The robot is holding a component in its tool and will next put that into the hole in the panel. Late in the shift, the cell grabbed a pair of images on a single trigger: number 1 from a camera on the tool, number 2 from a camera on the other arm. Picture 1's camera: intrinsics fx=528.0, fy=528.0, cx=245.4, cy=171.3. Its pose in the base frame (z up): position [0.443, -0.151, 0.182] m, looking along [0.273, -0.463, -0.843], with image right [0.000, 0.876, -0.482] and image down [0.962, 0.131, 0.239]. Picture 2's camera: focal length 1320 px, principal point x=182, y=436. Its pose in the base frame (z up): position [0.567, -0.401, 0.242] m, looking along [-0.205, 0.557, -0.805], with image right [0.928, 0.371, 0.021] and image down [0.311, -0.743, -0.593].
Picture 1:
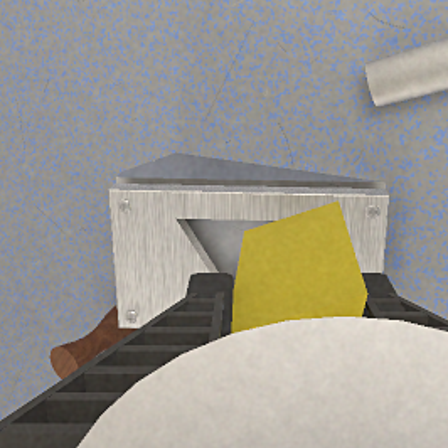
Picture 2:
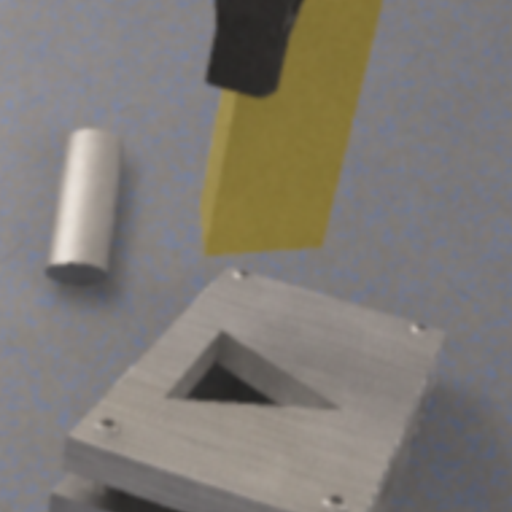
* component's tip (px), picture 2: x=242, y=235
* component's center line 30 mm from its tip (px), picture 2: x=271, y=96
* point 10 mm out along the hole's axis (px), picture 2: x=253, y=334
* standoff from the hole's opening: 20 mm
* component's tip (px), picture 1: x=300, y=241
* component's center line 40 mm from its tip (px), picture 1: x=305, y=309
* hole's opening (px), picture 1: x=228, y=248
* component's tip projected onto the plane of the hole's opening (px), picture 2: x=224, y=319
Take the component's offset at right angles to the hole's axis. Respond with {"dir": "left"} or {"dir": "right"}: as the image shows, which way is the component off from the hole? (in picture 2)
{"dir": "left"}
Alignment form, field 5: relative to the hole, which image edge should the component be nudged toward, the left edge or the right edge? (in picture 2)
Right edge
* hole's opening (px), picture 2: x=243, y=378
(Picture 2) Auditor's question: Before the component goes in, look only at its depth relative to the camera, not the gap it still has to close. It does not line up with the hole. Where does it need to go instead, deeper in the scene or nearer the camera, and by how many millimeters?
Nearer the camera, 26 mm
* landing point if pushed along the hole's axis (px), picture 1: x=298, y=218
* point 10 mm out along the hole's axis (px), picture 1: x=225, y=260
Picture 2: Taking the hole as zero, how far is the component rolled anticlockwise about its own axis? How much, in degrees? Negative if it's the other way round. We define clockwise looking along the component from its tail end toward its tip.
21
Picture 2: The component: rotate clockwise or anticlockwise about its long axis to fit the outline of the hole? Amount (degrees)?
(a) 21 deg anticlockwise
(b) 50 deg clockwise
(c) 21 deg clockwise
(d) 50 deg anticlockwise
c
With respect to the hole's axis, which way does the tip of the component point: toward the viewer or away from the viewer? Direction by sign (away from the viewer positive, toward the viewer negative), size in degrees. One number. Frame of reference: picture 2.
0
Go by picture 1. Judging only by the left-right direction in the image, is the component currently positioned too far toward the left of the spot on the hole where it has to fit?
No
